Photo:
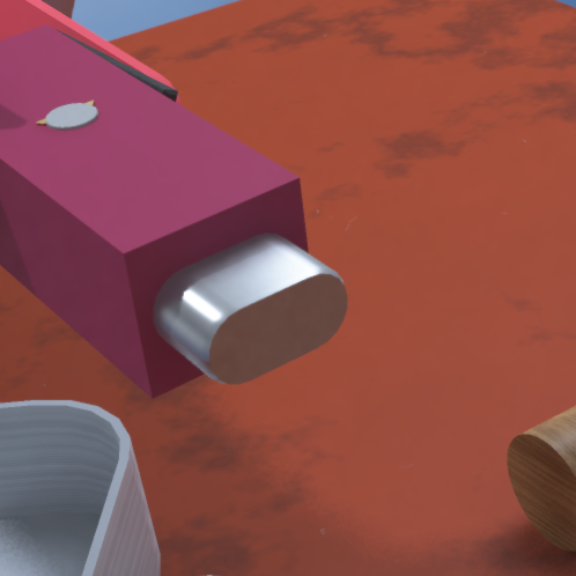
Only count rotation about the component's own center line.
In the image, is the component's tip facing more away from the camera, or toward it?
toward
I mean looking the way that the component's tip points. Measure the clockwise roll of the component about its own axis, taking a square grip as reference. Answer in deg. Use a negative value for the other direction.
26.3
